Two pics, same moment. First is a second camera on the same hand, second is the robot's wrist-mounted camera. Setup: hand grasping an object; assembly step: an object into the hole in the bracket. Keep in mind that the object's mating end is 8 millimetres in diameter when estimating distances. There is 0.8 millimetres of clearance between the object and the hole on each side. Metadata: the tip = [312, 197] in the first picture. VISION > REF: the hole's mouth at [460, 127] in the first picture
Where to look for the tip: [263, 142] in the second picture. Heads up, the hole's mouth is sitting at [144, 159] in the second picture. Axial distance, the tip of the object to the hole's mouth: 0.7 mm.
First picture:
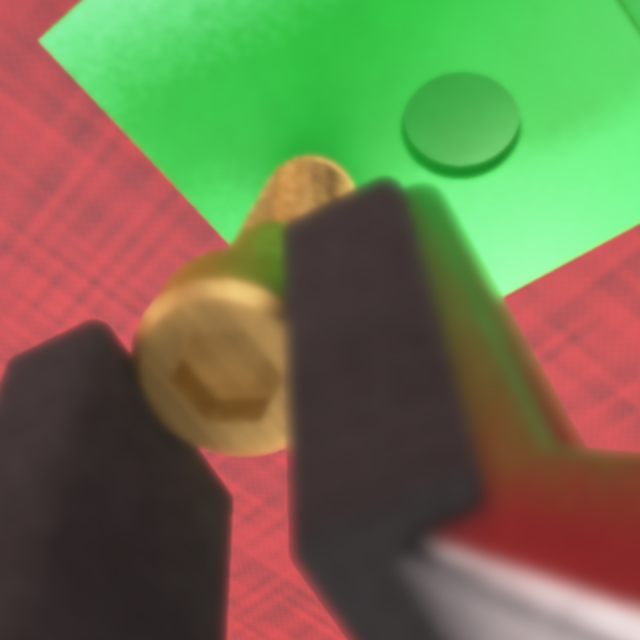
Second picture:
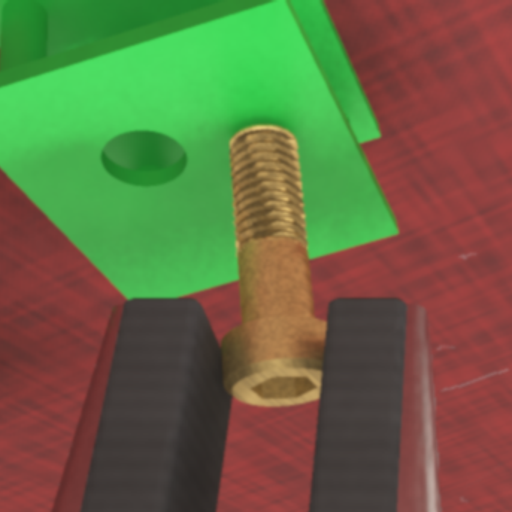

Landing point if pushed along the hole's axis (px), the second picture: [262, 138]
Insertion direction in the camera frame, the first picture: [0.18, -0.57, 0.80]
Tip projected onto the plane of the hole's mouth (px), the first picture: [313, 193]
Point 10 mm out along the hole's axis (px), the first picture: [457, 187]

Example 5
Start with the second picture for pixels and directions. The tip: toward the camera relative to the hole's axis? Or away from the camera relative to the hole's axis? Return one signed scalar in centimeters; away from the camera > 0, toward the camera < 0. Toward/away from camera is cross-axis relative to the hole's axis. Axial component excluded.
-0.31
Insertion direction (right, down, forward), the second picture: [-0.18, -0.84, 0.51]

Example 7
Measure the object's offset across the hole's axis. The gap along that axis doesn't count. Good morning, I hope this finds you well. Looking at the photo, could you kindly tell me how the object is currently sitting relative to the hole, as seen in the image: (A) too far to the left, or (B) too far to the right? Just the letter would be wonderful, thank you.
B

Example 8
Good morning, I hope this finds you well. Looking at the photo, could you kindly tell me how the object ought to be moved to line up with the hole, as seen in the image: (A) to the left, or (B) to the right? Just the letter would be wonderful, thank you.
A

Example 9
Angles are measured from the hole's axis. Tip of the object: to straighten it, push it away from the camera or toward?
Away

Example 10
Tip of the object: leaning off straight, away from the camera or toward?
Toward
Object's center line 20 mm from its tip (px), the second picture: [276, 297]
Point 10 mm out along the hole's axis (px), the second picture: [146, 226]
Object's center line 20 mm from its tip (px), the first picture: [262, 300]
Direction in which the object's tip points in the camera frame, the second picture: [-0.14, -0.92, 0.37]
